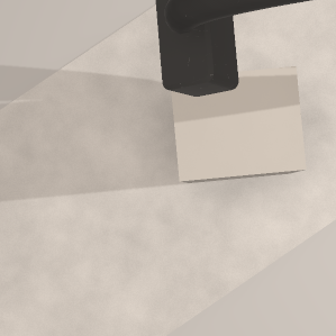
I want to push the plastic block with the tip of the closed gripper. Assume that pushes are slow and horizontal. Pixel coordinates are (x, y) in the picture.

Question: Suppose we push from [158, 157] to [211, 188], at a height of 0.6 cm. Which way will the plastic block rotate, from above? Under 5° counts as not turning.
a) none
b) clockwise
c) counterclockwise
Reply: c
